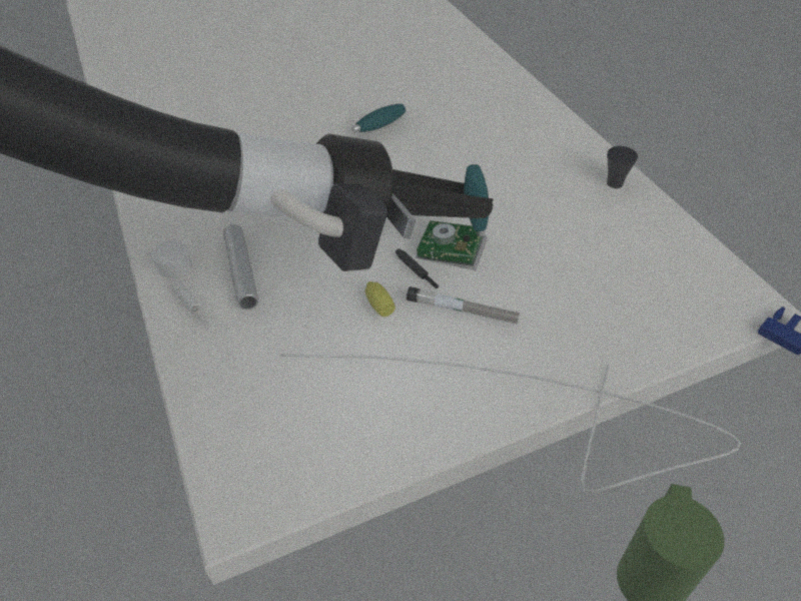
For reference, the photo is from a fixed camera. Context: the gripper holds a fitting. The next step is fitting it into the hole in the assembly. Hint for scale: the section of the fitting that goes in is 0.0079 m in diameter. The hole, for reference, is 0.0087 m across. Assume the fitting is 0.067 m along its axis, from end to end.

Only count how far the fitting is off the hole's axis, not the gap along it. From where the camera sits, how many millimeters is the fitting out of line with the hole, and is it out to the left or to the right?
32.6 mm, to the right
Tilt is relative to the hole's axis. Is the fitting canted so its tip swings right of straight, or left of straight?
Right
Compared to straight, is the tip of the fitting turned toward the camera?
Yes
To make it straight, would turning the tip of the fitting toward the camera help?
No
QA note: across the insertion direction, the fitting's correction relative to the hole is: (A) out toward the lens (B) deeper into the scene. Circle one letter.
B
